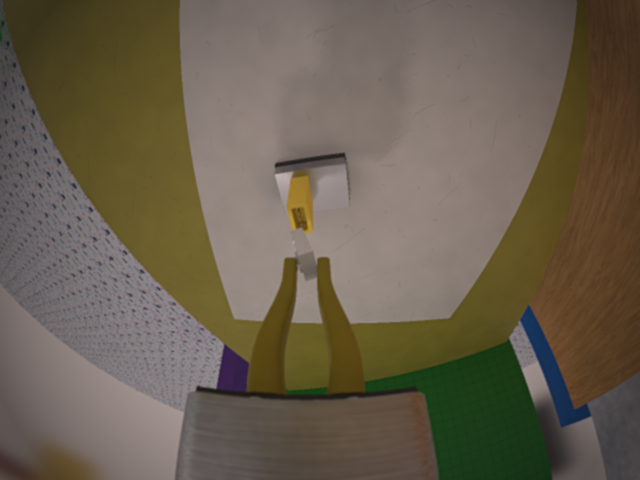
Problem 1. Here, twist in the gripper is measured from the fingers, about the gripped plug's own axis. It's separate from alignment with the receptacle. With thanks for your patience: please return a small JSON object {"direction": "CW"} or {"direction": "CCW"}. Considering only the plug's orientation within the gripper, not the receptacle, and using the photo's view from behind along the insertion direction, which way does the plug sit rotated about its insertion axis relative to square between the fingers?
{"direction": "CCW"}
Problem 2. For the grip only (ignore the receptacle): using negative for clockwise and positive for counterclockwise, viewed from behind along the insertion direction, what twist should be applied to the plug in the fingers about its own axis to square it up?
-10°
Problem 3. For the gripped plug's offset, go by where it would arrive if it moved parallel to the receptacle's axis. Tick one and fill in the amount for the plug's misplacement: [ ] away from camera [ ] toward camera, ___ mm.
Toward camera, 2.5 mm
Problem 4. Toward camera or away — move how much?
2.5 mm away from the camera.
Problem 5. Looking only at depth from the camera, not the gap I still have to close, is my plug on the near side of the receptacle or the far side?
It's on the near side.
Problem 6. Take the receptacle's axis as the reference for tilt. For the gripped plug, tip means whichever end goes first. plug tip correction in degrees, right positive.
16
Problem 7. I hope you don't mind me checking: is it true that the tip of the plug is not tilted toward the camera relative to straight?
Yes
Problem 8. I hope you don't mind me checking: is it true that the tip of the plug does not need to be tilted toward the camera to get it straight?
No
